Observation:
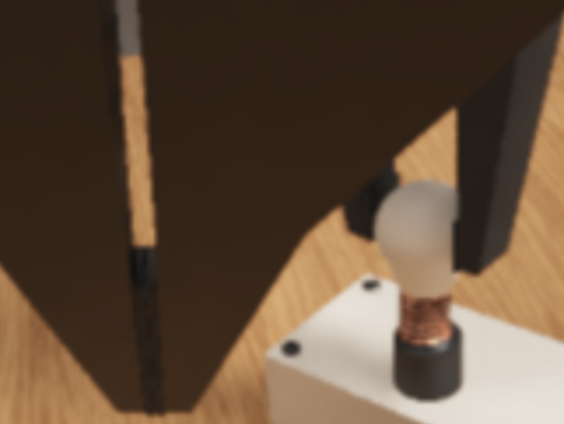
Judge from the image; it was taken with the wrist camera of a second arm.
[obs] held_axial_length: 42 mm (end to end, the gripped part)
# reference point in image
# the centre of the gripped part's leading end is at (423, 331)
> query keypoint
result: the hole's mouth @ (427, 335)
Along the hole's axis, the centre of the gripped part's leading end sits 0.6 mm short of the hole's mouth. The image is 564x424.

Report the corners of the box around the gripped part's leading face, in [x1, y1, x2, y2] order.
[397, 318, 449, 345]
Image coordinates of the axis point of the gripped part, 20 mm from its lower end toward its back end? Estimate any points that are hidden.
(424, 263)
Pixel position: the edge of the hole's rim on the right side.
(457, 335)
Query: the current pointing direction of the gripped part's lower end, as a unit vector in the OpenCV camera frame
[0.08, 0.84, 0.54]
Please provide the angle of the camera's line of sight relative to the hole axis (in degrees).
54°
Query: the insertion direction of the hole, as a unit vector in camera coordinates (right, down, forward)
[0.11, 0.80, 0.59]
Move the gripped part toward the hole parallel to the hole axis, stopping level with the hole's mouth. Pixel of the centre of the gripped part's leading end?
(423, 333)
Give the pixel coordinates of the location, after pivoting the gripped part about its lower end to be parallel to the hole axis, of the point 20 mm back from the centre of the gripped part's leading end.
(423, 266)
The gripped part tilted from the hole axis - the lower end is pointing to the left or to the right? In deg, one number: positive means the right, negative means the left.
-1
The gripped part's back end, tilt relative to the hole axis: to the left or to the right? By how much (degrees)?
Right, 1°
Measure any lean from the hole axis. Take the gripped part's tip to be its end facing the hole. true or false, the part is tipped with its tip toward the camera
true
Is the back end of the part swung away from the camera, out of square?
Yes
